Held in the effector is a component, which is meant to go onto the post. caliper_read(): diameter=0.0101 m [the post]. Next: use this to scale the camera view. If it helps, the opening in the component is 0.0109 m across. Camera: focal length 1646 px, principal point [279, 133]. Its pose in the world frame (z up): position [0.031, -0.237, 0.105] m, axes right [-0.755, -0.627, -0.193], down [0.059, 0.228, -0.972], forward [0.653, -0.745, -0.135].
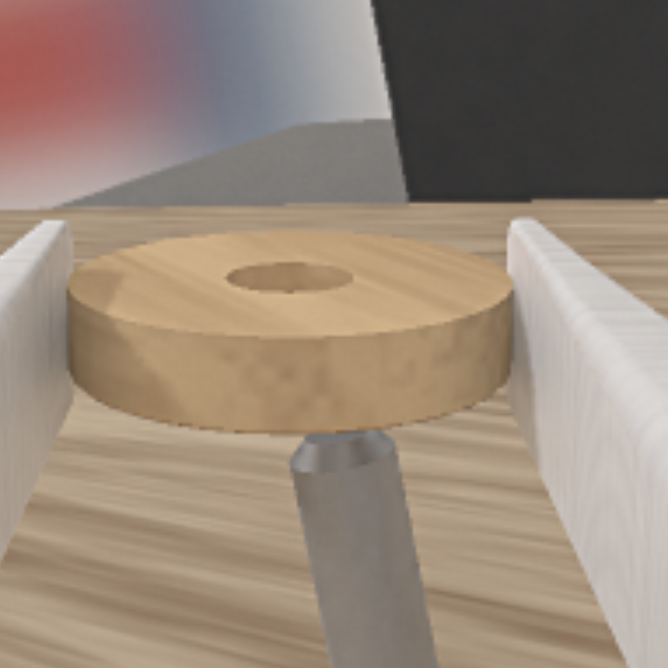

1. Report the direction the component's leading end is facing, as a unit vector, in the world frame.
[0.15, 0.11, -0.98]
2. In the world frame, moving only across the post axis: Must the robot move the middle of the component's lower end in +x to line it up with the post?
yes
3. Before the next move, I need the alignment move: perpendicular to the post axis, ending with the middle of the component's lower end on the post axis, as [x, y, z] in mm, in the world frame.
[4.9, -10.0, 0.0]
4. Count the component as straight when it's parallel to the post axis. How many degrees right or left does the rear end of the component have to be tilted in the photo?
11.0° left.
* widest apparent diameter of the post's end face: 67 px
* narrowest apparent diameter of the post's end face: 21 px
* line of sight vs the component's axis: 73.4 degrees
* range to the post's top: 15.5 cm
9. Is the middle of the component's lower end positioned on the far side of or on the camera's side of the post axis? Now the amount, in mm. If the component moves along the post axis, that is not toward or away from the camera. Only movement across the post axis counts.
10.7 mm to the camera's side
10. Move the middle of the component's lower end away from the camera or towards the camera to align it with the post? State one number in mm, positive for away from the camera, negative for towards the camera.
10.7
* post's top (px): [338, 432]
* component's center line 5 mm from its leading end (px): [289, 306]
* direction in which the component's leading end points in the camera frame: [0.00, 0.99, 0.15]
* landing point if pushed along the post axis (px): [313, 478]
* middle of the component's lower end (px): [289, 363]
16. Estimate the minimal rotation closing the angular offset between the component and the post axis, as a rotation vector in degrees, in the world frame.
[-7, 9, 0]
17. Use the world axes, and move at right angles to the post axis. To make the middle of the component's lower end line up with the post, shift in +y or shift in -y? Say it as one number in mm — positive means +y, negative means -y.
-10.0
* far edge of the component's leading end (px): [281, 308]
